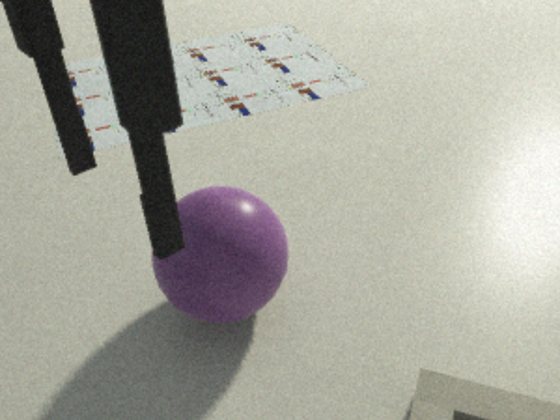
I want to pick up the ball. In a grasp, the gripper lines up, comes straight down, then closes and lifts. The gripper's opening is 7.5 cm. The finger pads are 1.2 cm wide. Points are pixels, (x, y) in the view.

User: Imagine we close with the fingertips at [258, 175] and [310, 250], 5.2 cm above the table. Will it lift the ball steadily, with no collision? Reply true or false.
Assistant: false
